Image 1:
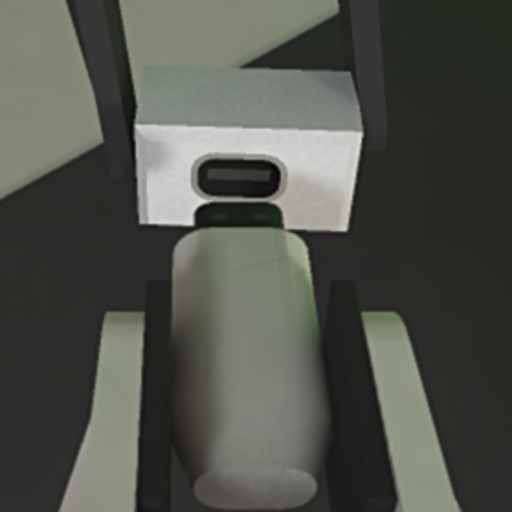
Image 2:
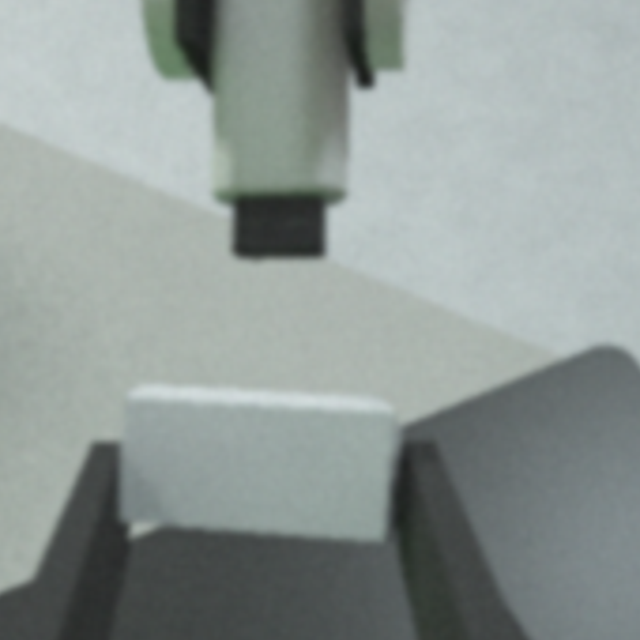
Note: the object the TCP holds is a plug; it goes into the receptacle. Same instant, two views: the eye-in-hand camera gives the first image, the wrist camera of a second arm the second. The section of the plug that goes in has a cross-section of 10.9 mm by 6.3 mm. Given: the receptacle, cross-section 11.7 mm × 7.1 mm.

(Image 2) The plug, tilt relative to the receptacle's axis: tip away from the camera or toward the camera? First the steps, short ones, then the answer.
Tip at (279, 255)
20 mm back along its center line: (281, 80)
If it were straight, that would be at (291, 83)
The difference has a component of 2.0 px toward the camera
At about 3.21 px/mm, that's 2.0 / 3.21 = 0.6 mm
Its tail end leans asin(0.6 / 20) = 2° that way, so its tip points away from the camera
=> away
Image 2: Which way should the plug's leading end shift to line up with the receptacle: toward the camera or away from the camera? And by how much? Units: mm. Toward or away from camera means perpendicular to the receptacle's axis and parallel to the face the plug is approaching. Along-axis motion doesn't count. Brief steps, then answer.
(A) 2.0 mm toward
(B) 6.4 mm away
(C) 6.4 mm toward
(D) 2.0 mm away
Image 2: tip at (279, 255), receptacle at (276, 398)
Image 1: tip at (237, 220), receptacle at (238, 178)
Let g be the gap along the axis, d the offset away from image 2's camera, and s the offset to the right in image 2
s ≈ -0.9 mm
In image 2 it looks 16.3 mm out along the axis: 0.99 g - 0.1 d = 16.3
In image 1 it looks 5.2 mm out along the axis: 0.64 g + 0.76 d + 0.11 s = 5.2
Solving: g = 15.8 mm, d = -6.4 mm
=> B
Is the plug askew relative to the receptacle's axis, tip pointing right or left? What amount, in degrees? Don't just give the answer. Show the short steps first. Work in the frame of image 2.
Tip at (279, 255)
20 mm back along its center line: (281, 80)
If it were straight, that would be at (291, 83)
The difference has a component of 10.6 px left
At about 8.71 px/mm, that's 10.6 / 8.71 = 1.2 mm
Its tail end leans asin(1.2 / 20) = 3° that way, so its tip points right
=> 3 degrees right
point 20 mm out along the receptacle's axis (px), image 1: (236, 282)
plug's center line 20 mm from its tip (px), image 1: (245, 342)
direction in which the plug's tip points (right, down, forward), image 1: [0.00, -0.65, 0.76]
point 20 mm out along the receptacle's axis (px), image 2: (288, 232)
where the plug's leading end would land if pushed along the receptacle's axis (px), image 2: (268, 392)
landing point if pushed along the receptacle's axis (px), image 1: (239, 141)
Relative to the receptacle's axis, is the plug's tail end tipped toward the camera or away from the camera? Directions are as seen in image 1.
toward
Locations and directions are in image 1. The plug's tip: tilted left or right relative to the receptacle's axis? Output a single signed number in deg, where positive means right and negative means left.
-3
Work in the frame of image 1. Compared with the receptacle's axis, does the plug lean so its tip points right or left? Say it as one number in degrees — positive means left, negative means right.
3
